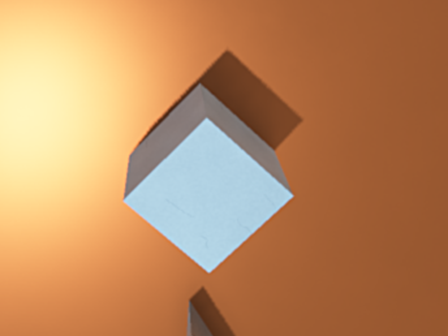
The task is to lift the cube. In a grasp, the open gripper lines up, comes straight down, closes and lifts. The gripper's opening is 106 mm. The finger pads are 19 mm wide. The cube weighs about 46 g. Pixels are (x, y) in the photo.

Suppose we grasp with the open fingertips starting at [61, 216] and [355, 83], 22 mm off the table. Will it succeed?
Yes
